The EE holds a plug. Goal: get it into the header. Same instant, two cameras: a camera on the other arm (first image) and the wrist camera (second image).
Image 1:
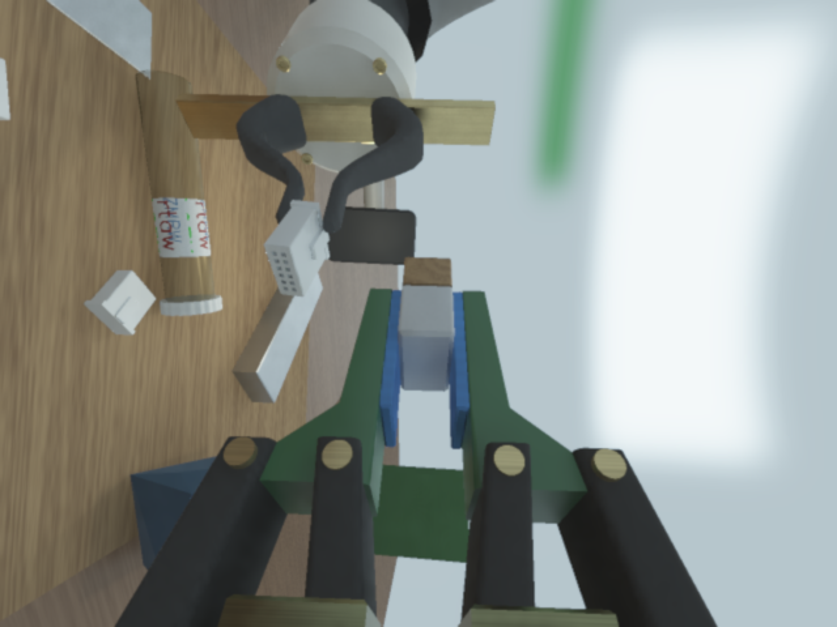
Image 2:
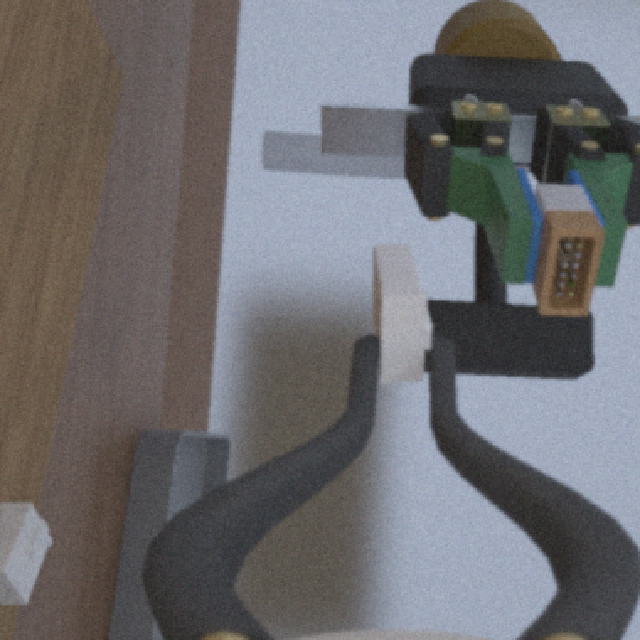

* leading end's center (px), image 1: [284, 272]
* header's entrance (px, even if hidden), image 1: [427, 290]
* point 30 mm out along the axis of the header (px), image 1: [428, 224]
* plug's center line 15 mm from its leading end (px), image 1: [305, 240]
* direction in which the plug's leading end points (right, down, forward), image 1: [-0.18, 0.71, -0.68]
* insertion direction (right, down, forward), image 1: [-0.03, 0.73, -0.68]
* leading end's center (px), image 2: [390, 281]
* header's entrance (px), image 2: [570, 274]
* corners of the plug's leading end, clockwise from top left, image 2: [372, 244], [410, 242], [407, 316], [372, 318]
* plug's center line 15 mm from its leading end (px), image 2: [399, 323]
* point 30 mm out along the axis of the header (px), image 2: [603, 360]
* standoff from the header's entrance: 5.8 mm
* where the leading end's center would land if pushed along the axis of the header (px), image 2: [391, 267]
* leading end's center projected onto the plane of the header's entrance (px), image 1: [278, 286]
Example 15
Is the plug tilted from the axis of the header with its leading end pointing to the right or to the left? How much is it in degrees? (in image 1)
8 deg left
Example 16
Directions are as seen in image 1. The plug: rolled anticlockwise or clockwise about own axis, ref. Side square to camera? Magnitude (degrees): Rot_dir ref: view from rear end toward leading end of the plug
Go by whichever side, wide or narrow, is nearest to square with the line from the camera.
36 deg clockwise
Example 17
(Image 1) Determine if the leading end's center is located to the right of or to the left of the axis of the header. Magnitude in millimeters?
37.5 mm left
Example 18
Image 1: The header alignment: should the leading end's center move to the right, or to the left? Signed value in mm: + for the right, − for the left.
37.5
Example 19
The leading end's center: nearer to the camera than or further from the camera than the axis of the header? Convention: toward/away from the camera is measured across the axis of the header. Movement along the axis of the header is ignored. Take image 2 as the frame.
nearer
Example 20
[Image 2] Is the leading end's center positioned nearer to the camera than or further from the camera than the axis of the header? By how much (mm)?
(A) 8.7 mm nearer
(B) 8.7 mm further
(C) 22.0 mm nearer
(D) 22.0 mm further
A
